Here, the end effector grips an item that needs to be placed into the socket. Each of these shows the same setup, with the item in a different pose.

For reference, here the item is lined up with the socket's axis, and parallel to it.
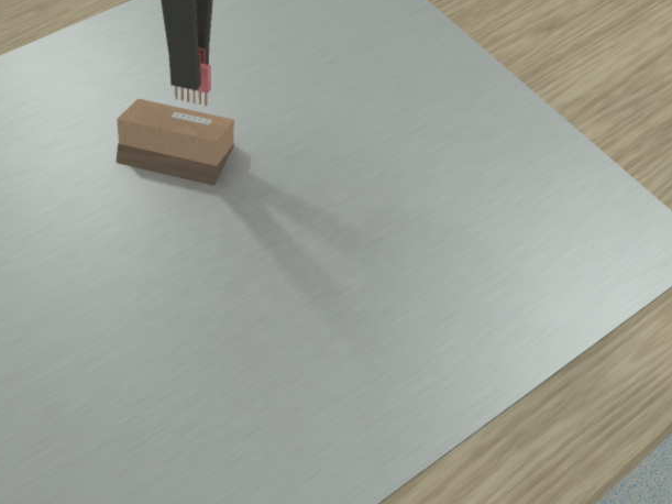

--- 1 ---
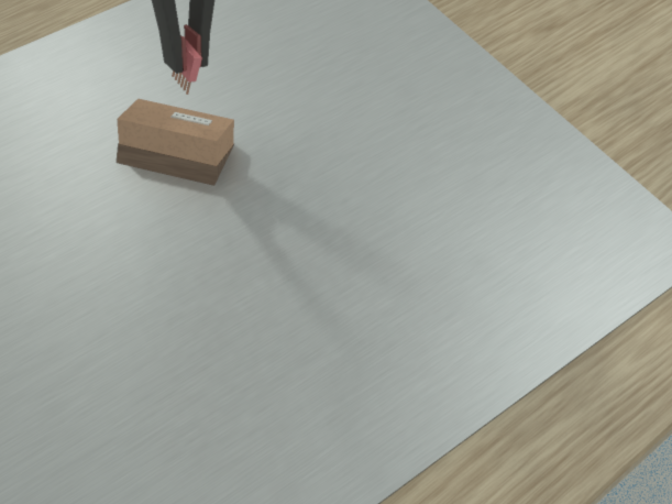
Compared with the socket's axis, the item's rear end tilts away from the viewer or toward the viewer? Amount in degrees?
2 deg toward

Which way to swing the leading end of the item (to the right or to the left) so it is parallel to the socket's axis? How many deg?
13 deg right

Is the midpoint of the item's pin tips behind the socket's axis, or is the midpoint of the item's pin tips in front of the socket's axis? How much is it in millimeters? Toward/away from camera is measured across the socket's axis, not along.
1 mm in front

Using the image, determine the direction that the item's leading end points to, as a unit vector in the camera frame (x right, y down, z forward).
[-0.32, 0.77, 0.56]

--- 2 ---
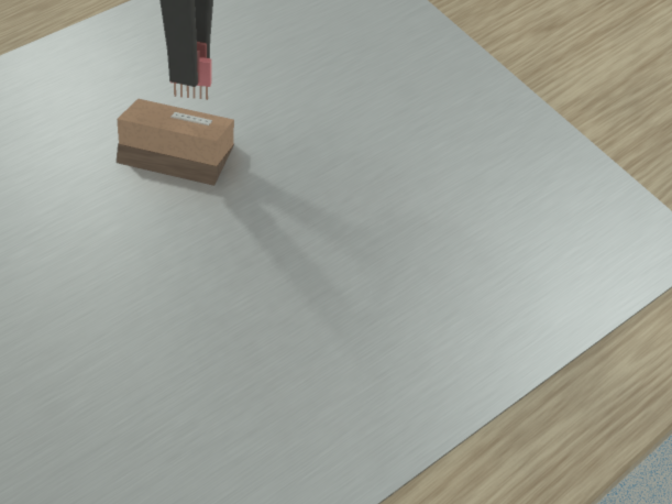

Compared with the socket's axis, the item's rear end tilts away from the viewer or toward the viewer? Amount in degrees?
0 deg

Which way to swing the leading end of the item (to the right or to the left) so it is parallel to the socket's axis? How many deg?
0 deg

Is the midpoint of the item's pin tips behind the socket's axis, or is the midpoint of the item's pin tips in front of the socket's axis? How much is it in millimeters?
0 mm

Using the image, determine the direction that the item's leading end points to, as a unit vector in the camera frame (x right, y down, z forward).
[-0.10, 0.81, 0.58]

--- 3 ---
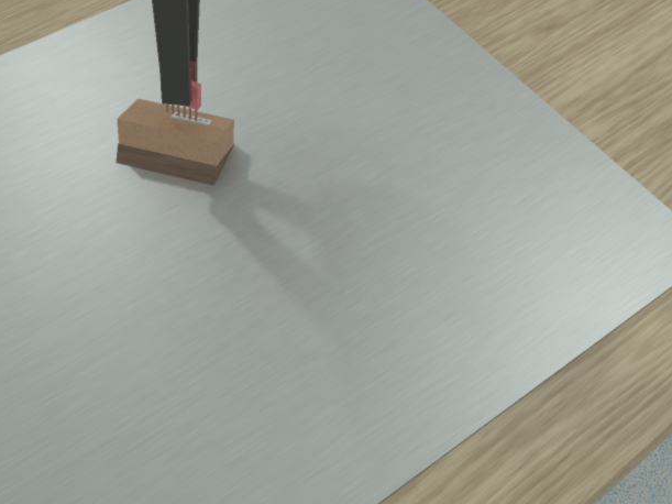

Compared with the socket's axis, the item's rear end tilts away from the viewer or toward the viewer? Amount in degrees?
7 deg toward

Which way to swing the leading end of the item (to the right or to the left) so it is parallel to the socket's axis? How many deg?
0 deg

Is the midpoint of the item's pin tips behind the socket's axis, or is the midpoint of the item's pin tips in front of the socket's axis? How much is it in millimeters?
3 mm in front

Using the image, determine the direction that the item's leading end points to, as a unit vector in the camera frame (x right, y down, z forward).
[-0.12, 0.73, 0.67]

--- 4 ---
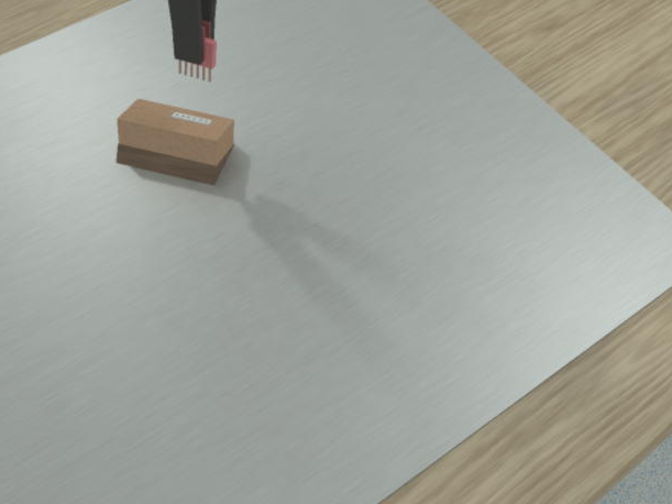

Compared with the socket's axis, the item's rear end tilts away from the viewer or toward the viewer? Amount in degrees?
1 deg toward

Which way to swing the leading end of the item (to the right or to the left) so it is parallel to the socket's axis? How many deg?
2 deg right

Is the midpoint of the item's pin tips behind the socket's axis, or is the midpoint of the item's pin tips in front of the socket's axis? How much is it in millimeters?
6 mm in front

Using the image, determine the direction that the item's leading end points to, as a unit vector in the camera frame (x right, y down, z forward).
[-0.14, 0.80, 0.59]

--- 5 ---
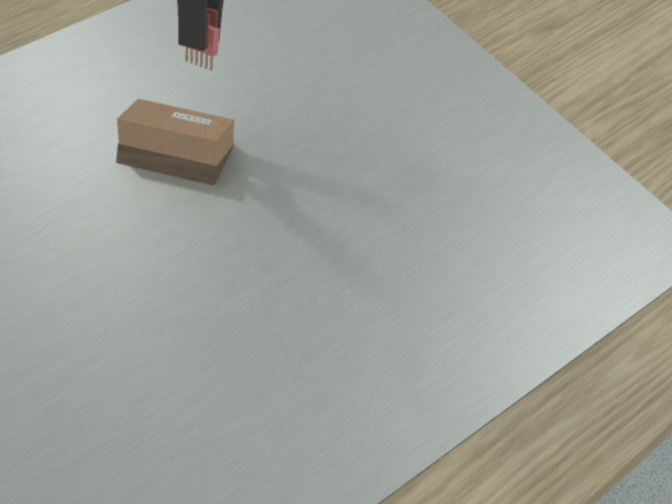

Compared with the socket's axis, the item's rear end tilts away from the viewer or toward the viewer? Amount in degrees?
6 deg away

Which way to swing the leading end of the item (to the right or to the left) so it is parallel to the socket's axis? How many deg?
3 deg right

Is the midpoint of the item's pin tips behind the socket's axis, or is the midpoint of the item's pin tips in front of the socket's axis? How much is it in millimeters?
11 mm behind

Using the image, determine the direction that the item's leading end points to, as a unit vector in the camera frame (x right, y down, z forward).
[-0.14, 0.86, 0.49]

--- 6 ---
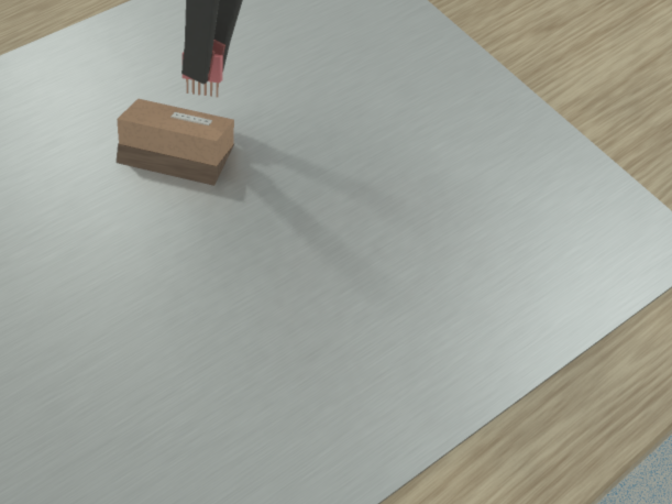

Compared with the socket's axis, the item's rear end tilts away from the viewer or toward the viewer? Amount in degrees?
11 deg away

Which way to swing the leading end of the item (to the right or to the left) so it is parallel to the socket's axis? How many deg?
1 deg right

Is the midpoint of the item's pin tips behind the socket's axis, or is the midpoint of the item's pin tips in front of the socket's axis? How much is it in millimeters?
13 mm behind

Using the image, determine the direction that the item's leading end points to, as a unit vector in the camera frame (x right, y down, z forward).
[-0.08, 0.91, 0.42]

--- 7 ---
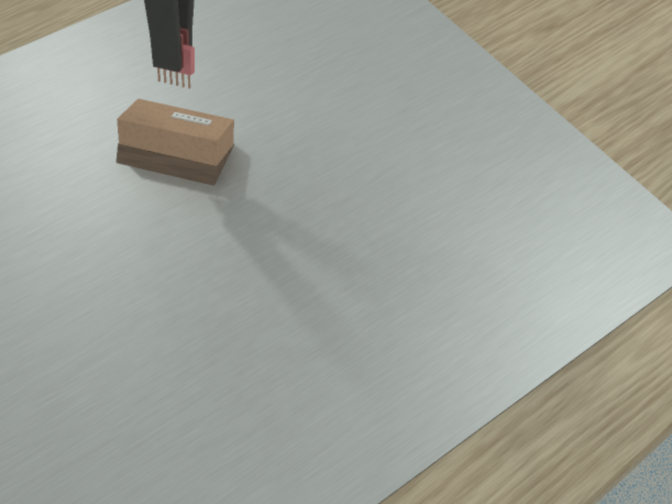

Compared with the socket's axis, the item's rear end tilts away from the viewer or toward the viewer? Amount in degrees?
0 deg

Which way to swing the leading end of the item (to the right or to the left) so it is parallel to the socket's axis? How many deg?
0 deg

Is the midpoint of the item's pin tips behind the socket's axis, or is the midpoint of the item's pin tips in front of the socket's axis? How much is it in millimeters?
5 mm in front

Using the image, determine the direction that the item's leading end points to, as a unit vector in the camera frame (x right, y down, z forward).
[-0.11, 0.80, 0.58]
